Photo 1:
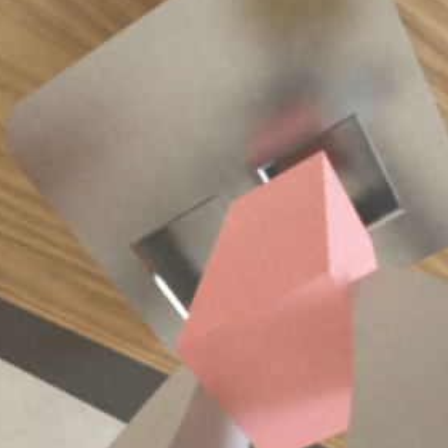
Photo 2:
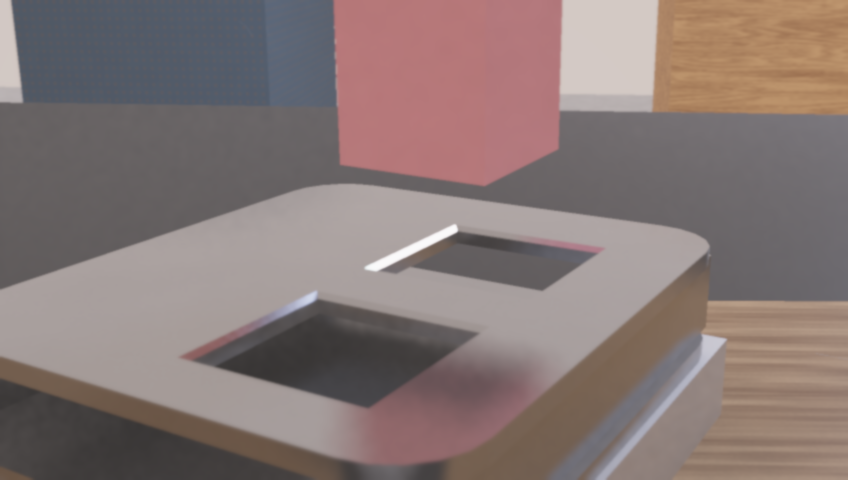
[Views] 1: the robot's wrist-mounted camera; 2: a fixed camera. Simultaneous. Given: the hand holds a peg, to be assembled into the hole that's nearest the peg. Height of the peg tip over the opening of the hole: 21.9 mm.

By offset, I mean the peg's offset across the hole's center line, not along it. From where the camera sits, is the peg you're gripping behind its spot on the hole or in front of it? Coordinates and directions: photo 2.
In front

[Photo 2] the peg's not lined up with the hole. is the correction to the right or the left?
to the right

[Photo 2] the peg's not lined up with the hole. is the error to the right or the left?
to the left

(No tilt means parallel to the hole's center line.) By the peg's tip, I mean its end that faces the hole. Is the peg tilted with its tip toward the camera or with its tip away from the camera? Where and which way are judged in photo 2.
It's tilted 2.1° with its tip away from the camera.

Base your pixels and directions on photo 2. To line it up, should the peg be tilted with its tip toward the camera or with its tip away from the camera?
Tilt it 2.1° with its tip toward the camera.
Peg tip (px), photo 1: (302, 221)
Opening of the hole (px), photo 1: (333, 191)
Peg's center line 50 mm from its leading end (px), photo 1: (298, 304)
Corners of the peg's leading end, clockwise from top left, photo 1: (231, 202), (322, 150), (370, 240), (284, 284)
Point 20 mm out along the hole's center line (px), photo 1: (337, 210)
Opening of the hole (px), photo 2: (488, 257)
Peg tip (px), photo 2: (451, 156)
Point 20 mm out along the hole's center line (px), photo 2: (489, 157)
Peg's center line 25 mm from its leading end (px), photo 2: (451, 18)
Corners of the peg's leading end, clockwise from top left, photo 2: (340, 164), (425, 132), (558, 148), (484, 185)
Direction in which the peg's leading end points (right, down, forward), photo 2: [0.01, 0.95, 0.32]
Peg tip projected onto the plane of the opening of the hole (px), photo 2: (452, 269)
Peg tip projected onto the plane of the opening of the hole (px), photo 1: (302, 199)

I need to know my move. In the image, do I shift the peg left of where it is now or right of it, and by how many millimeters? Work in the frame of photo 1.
Right of it, 10.3 mm

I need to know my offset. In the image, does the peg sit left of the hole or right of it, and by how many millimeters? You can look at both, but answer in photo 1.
Left of it, 10.3 mm

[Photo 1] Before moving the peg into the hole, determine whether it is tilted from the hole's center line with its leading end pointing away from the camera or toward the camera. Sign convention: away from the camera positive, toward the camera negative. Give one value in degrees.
-1.6

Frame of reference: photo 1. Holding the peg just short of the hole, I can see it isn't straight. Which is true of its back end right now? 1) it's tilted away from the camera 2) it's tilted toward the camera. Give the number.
1
